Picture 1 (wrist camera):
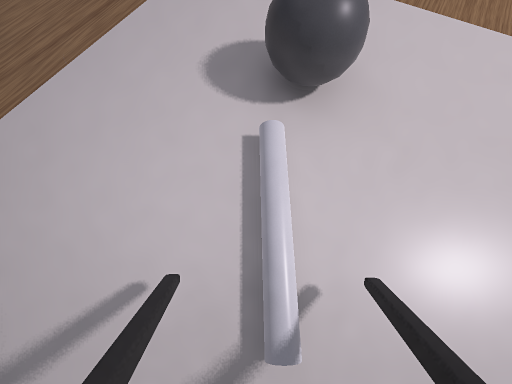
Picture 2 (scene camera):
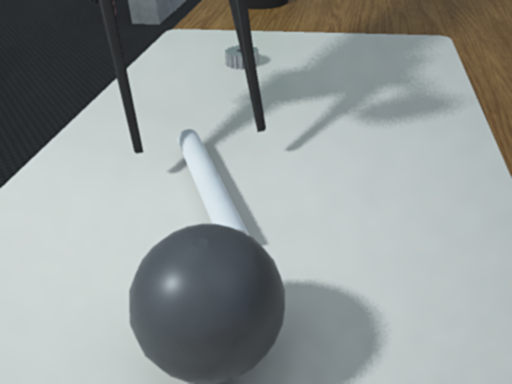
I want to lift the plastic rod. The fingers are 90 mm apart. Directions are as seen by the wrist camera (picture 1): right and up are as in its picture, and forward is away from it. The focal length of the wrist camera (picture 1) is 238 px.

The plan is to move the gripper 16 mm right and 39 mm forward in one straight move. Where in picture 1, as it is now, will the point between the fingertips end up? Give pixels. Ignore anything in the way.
(292, 258)

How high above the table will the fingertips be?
-11 mm

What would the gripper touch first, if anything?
The table

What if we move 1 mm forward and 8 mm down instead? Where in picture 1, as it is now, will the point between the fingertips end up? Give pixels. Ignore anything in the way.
(272, 294)
